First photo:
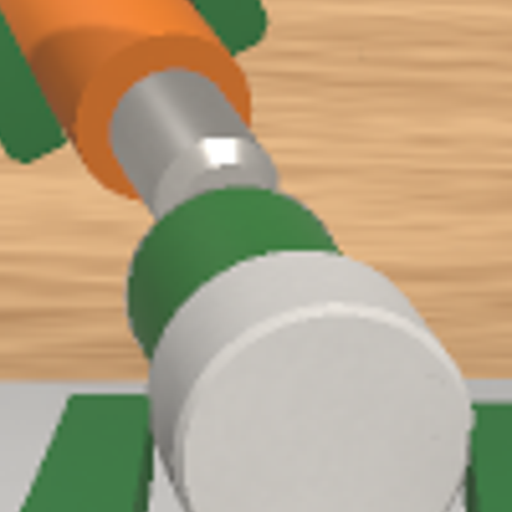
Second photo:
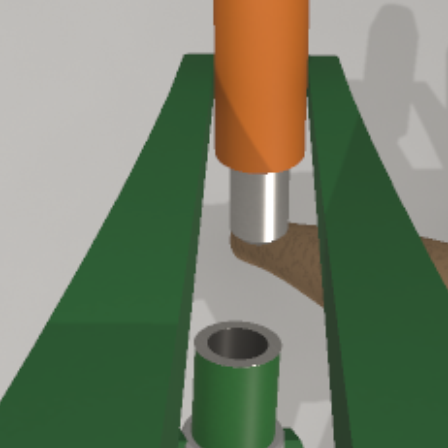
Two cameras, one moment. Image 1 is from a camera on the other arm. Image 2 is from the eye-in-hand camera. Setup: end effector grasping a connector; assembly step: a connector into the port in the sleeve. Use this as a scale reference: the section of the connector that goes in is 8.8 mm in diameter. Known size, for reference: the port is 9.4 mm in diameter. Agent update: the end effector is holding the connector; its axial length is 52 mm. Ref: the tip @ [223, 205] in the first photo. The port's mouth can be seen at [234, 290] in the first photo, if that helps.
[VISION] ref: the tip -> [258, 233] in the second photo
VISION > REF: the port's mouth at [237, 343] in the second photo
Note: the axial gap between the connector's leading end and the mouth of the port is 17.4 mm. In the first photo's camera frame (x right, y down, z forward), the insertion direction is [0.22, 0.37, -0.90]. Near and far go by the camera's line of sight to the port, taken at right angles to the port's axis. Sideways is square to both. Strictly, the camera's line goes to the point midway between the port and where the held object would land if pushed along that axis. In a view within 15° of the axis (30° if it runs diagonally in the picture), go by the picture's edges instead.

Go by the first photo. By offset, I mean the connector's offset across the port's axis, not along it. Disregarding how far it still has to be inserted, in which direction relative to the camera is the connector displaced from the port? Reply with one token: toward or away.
away
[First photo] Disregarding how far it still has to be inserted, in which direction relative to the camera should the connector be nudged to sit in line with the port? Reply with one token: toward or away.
toward
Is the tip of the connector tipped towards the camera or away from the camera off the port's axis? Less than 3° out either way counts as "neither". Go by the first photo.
Away
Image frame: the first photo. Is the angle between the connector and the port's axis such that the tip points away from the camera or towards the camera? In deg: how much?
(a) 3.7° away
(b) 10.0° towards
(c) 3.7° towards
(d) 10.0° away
d
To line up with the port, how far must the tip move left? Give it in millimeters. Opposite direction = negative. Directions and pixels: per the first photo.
2.1
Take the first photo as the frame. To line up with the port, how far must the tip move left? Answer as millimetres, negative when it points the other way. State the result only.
2.1
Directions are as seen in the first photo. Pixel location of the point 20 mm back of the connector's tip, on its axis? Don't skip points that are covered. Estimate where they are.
[141, 85]
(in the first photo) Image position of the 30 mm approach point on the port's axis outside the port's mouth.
[150, 142]
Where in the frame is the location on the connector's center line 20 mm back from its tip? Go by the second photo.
[260, 114]
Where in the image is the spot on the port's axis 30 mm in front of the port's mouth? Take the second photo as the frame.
[247, 156]
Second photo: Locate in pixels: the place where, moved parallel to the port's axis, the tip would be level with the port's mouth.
[252, 338]
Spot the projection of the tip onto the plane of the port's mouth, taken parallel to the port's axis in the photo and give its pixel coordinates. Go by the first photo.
[280, 296]
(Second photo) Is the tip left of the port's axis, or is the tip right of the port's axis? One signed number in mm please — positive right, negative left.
2.2
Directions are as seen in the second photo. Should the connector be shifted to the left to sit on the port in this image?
Yes
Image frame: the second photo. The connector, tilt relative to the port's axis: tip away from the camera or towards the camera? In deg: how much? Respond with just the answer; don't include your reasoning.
9.8° away
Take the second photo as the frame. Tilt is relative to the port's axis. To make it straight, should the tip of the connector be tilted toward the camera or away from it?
The tip should be tilted 9.8° toward the camera.
